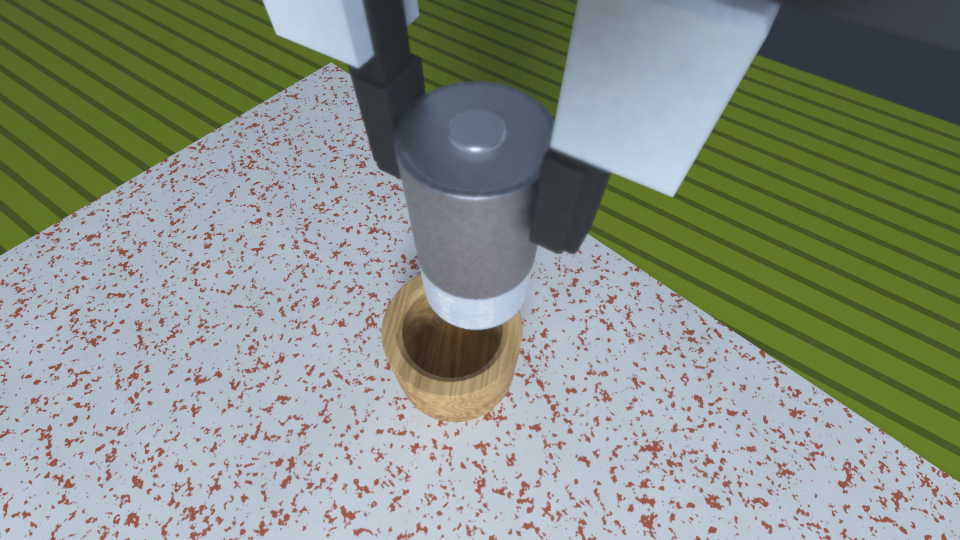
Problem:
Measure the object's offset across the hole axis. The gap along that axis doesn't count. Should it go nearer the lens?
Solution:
Yes
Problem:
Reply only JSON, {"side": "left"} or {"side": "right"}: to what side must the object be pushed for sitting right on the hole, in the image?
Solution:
{"side": "left"}
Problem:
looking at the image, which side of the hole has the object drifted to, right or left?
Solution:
right
